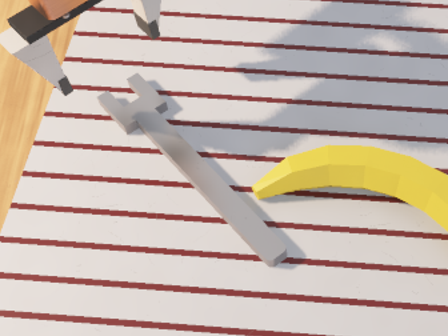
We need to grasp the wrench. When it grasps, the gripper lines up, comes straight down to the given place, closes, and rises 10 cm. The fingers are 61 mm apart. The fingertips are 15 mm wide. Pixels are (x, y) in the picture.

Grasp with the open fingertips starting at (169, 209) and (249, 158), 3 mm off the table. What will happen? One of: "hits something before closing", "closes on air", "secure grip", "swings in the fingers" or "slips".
secure grip
